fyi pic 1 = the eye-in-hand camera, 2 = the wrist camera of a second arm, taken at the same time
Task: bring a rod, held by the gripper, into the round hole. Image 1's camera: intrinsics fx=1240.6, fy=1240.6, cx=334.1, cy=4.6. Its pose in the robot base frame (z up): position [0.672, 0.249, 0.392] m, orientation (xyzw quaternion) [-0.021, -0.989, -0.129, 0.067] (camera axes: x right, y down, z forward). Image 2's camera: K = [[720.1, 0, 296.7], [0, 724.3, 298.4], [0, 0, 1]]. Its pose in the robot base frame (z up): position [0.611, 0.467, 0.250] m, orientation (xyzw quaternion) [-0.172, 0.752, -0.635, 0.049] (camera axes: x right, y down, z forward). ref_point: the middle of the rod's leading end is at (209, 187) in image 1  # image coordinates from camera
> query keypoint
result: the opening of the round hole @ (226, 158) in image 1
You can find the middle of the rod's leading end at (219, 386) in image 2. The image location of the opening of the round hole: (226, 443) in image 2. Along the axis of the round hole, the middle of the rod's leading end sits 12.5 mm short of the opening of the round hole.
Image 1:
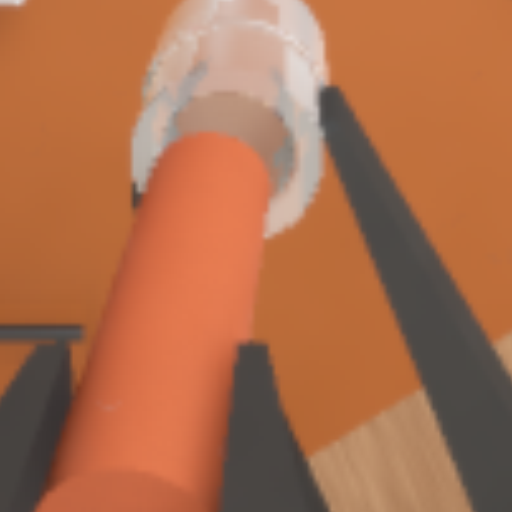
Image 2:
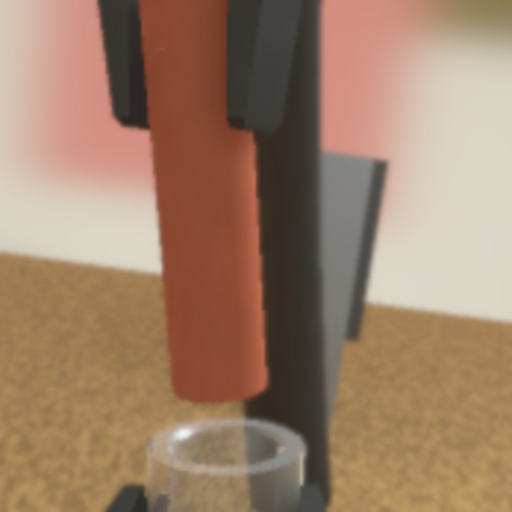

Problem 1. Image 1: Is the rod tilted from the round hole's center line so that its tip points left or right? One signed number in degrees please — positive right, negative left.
1.8

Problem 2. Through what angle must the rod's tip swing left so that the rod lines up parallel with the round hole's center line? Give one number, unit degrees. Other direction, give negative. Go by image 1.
1.8

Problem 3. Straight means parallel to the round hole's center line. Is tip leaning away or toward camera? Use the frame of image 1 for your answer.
toward

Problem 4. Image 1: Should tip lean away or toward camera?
away

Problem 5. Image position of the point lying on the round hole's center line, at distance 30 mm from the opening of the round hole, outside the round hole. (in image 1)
(215, 234)

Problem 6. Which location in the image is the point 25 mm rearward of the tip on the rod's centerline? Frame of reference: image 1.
(189, 270)

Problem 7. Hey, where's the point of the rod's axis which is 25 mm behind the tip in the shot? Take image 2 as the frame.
(211, 271)

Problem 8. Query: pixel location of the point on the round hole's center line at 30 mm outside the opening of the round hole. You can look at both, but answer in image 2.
(229, 306)

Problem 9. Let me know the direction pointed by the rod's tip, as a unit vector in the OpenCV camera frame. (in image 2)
[0.04, 0.97, 0.23]

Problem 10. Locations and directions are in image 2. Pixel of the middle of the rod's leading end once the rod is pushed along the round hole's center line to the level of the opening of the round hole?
(218, 442)

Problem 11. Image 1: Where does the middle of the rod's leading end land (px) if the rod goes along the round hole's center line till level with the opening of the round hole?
(214, 158)
